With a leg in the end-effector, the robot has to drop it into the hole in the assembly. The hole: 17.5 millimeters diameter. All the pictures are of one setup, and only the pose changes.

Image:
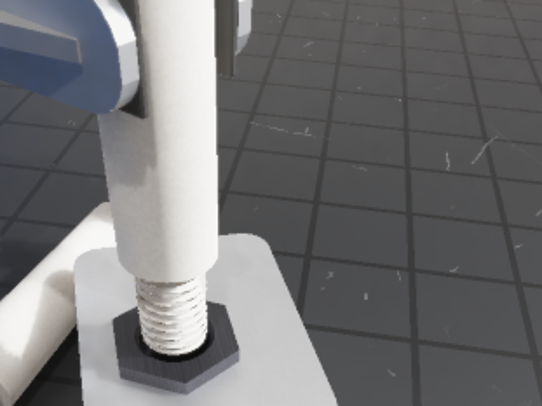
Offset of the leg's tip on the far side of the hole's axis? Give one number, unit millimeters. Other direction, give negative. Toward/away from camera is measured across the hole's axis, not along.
0

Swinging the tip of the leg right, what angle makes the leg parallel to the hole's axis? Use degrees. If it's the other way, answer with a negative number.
0

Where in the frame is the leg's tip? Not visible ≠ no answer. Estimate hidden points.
(174, 333)

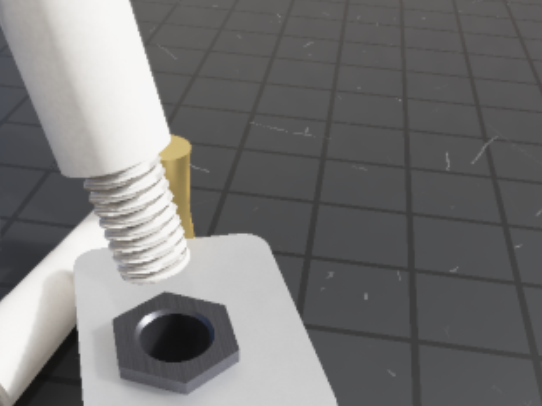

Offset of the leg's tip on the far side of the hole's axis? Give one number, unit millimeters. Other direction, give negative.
-1

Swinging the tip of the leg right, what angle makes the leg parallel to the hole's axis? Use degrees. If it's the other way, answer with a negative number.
-13

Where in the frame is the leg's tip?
(155, 266)

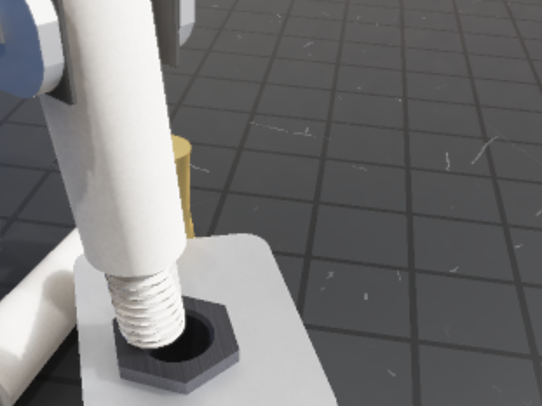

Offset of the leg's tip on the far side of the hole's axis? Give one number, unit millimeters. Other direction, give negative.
1

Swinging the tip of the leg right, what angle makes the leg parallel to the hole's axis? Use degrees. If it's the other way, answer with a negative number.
-4

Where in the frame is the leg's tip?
(153, 326)

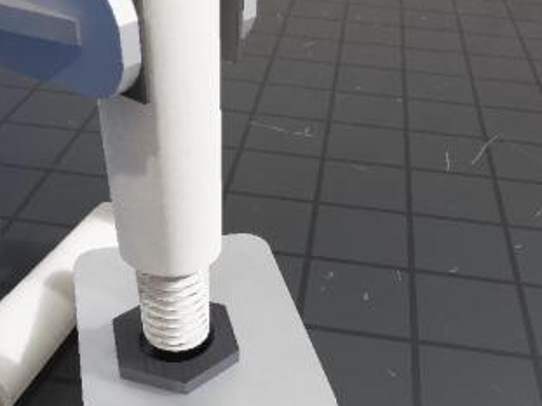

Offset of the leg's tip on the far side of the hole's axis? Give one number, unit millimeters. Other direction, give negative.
-2

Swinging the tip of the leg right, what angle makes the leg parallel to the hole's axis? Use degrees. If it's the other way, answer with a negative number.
0

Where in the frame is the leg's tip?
(176, 329)

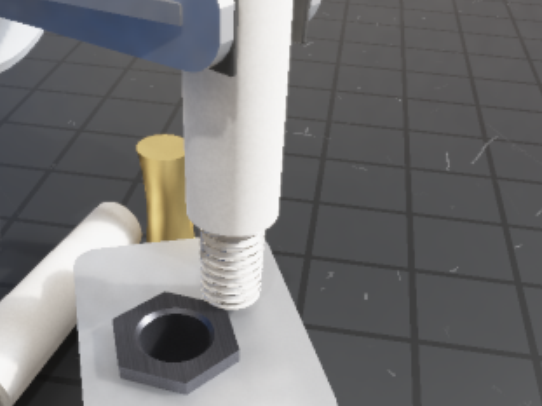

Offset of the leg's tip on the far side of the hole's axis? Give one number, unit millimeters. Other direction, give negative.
16

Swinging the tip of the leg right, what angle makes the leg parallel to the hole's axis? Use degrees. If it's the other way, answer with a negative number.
0

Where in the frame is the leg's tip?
(230, 291)

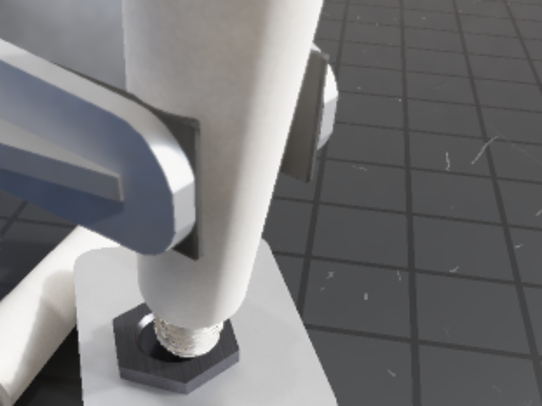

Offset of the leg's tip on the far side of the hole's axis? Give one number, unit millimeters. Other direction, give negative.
-3

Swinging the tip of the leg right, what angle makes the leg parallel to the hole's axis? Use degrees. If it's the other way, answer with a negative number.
3

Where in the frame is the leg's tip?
(188, 327)

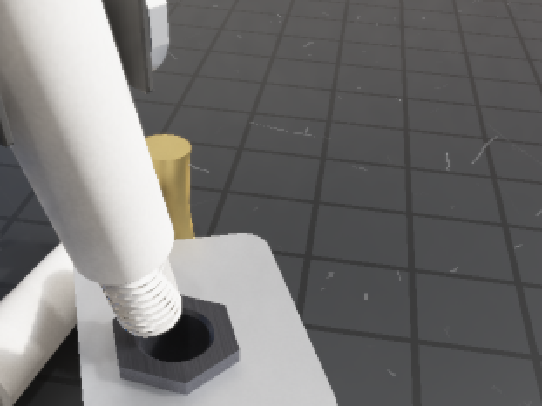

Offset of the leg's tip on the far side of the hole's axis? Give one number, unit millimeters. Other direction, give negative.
3

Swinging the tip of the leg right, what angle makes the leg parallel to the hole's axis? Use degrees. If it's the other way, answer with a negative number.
-10

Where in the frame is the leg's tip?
(150, 310)

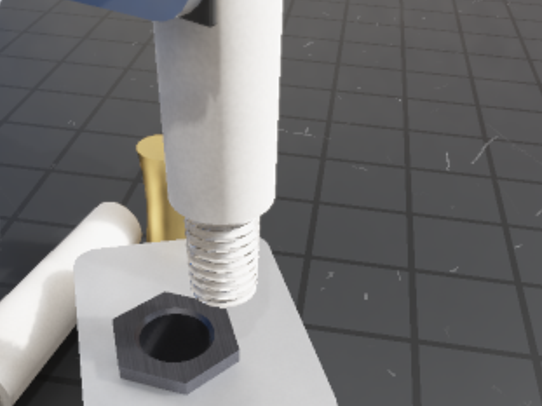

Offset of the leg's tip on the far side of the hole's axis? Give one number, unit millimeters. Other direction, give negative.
3

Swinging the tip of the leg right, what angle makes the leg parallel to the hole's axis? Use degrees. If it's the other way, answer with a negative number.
-2

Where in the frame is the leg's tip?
(223, 286)
